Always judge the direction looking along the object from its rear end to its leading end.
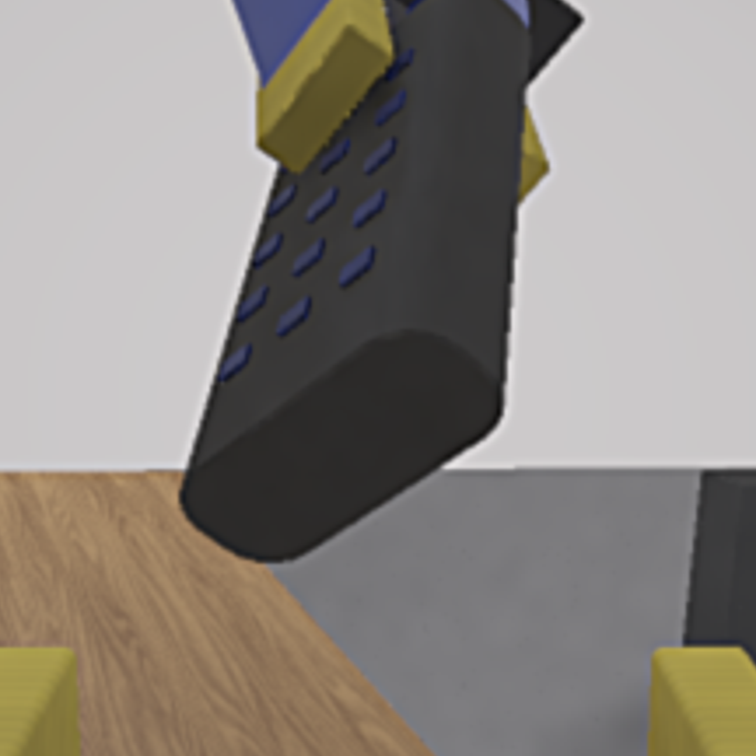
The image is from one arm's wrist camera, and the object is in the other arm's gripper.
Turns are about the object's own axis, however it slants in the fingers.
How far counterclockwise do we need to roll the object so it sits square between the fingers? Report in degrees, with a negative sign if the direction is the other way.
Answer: -6
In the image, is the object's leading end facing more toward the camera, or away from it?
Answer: toward
